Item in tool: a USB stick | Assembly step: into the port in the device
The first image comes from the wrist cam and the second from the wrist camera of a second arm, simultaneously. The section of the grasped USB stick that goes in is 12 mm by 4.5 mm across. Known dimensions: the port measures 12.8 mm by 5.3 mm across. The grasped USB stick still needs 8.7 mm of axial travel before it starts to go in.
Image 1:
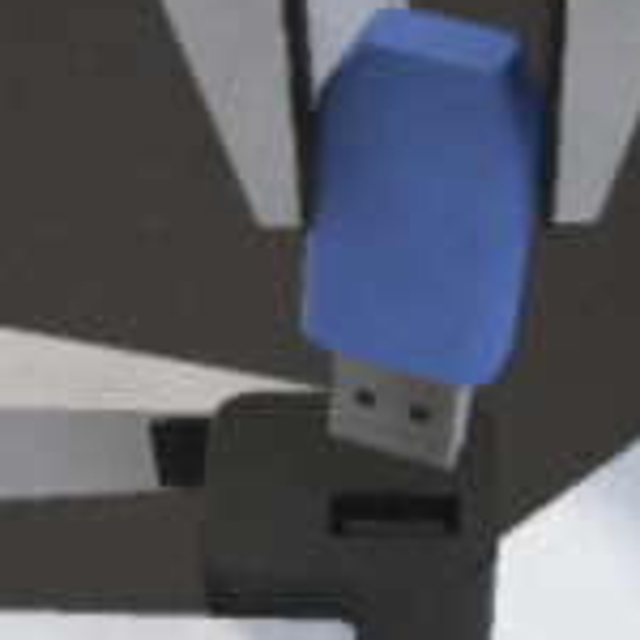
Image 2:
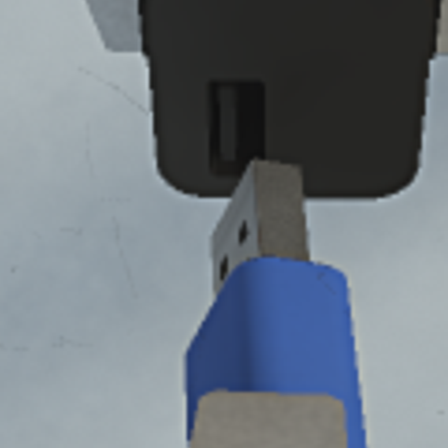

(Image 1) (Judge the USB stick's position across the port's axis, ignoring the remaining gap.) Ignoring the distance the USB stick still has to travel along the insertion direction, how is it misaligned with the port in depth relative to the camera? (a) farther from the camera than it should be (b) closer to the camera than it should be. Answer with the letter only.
a
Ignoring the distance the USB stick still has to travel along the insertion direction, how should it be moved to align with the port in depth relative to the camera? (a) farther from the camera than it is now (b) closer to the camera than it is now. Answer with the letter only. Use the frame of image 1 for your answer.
b
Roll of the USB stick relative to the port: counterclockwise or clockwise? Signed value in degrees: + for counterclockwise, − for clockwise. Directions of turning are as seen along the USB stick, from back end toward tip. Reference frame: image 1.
-19
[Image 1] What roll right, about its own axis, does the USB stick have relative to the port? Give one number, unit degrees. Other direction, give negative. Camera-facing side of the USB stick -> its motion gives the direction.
-19
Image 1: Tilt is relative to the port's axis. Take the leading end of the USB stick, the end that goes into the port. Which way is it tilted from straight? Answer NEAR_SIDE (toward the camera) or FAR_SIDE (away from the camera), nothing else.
NEAR_SIDE
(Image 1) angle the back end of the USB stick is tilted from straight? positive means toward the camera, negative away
-5°
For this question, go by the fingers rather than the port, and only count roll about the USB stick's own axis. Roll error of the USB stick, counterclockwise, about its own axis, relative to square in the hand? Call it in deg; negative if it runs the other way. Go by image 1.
-19
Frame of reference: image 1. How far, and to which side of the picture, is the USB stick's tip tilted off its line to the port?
4° to the left
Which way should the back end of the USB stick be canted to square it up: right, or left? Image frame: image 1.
It should be canted left.
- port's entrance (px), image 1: (394, 514)
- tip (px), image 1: (395, 438)
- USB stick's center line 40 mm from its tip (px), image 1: (436, 61)
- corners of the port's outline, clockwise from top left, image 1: (328, 493), (461, 494), (462, 536), (327, 535)
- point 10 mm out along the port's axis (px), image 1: (395, 443)
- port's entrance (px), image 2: (236, 130)
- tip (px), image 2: (254, 201)
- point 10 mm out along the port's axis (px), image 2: (233, 212)
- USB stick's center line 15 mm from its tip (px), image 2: (265, 346)
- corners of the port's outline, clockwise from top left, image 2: (205, 80), (265, 80), (265, 177), (210, 177)
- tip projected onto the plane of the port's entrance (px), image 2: (256, 131)
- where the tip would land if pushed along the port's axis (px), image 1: (395, 500)
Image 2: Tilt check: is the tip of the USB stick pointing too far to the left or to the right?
left
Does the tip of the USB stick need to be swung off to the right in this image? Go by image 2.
Yes.
